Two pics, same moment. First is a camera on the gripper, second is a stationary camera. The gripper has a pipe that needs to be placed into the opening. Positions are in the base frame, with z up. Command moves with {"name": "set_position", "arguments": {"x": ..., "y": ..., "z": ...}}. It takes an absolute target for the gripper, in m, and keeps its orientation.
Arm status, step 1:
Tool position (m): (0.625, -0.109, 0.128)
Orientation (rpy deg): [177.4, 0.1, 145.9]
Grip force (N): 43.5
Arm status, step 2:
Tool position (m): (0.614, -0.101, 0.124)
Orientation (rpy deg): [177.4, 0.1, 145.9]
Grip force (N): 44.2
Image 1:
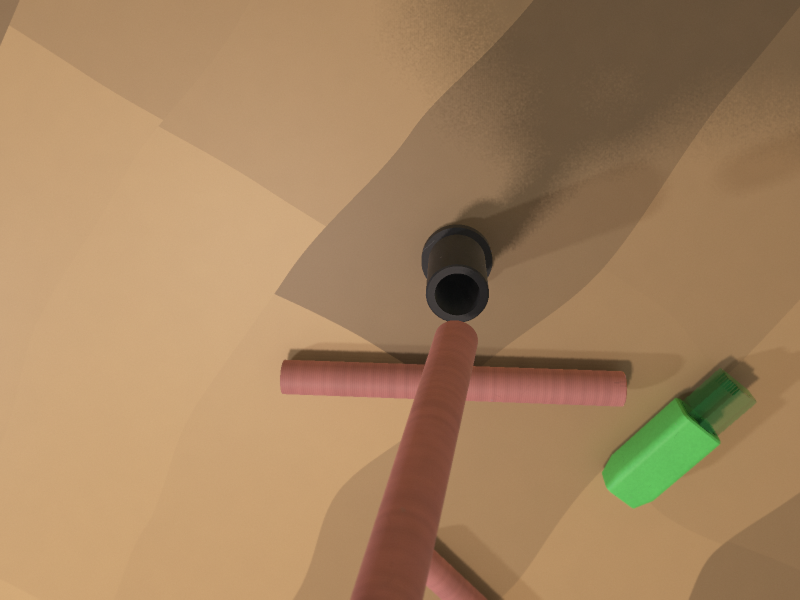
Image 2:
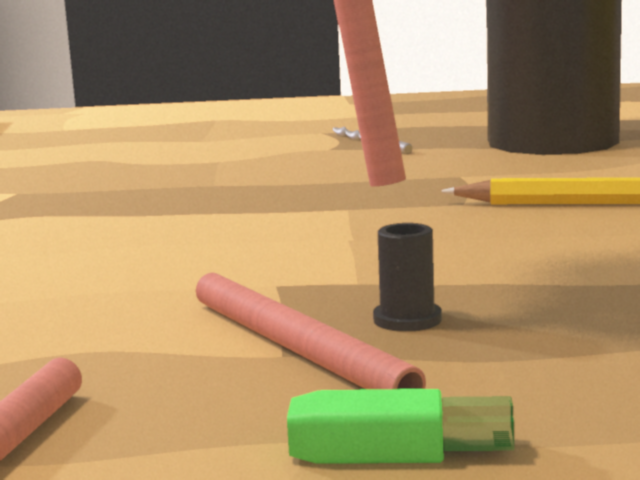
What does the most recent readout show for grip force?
44.2 N

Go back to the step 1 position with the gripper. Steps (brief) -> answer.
Now at (0.614, -0.101, 0.124)
Move by (0.011, -0.008, 0.004)
x: 0.614 + 0.011 = 0.625
y: -0.101 - 0.008 = -0.109
z: 0.124 + 0.004 = 0.128
=> {"name": "set_position", "arguments": {"x": 0.625, "y": -0.109, "z": 0.128}}

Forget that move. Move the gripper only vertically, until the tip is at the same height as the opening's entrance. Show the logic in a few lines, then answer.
Now at (0.614, -0.101, 0.124)
Move by (0.000, 0.000, -0.015)
x: 0.614 + 0.000 = 0.614
y: -0.101 + 0.000 = -0.101
z: 0.124 - 0.015 = 0.109
=> {"name": "set_position", "arguments": {"x": 0.614, "y": -0.101, "z": 0.109}}
